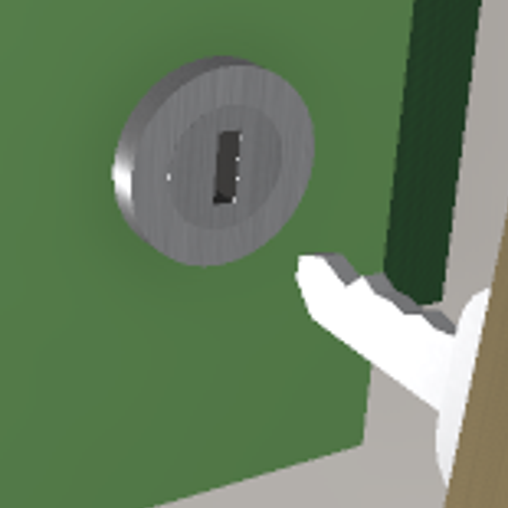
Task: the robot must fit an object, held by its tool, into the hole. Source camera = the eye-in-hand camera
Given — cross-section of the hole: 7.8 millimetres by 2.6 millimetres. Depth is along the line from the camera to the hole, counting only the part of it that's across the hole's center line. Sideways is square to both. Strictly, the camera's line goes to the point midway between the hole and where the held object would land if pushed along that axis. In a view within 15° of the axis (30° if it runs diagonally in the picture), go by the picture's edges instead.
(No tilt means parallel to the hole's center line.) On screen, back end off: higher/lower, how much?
Lower, 1.8°
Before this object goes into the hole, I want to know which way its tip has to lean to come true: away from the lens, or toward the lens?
Away from the lens
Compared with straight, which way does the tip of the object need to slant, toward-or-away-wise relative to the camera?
Away from the camera
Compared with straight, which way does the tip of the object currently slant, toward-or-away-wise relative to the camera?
Toward the camera
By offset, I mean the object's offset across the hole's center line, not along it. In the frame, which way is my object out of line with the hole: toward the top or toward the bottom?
bottom
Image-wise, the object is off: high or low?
Low
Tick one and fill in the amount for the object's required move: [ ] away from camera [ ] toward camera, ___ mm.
Away from camera, 2.2 mm
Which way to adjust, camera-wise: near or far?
Far.
